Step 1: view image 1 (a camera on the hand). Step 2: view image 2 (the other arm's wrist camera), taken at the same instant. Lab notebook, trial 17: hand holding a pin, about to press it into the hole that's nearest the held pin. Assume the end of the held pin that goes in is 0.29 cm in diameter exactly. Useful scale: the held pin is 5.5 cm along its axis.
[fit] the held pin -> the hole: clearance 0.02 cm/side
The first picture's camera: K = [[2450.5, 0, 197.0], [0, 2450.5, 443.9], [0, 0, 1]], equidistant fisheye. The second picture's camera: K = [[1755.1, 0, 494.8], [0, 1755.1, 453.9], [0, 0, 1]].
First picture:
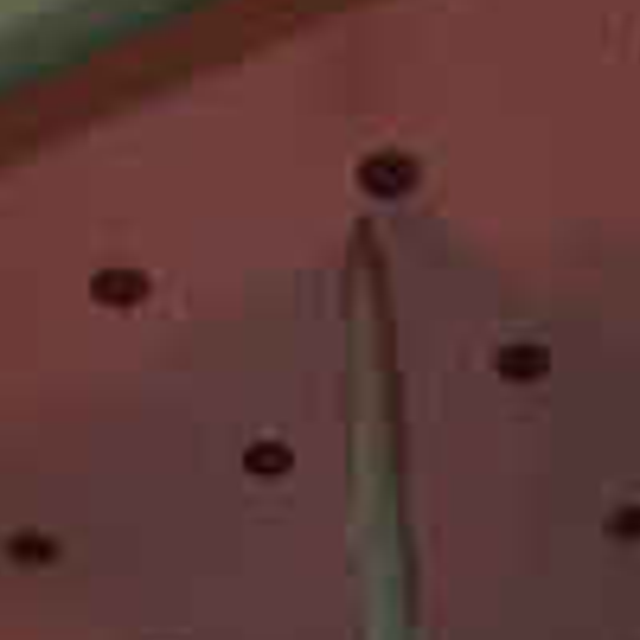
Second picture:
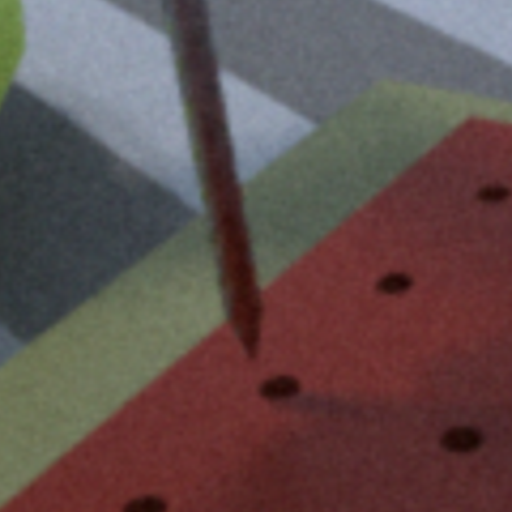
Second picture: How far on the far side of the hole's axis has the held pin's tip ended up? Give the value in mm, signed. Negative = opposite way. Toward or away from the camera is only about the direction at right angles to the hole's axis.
-0.5
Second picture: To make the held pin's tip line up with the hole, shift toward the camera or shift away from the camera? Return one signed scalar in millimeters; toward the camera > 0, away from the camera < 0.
-0.5
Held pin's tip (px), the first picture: [361, 216]
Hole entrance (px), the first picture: [389, 174]
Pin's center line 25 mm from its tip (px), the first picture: [385, 596]
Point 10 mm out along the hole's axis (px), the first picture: [400, 308]
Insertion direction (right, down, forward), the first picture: [0.00, -0.75, 0.66]
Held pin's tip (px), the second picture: [253, 360]
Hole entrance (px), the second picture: [279, 387]
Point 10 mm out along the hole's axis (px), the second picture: [259, 278]
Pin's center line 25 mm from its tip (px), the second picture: [194, 56]
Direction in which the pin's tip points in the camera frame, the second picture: [0.08, 0.80, 0.60]
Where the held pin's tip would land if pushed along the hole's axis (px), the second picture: [260, 394]
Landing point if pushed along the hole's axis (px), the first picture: [358, 174]
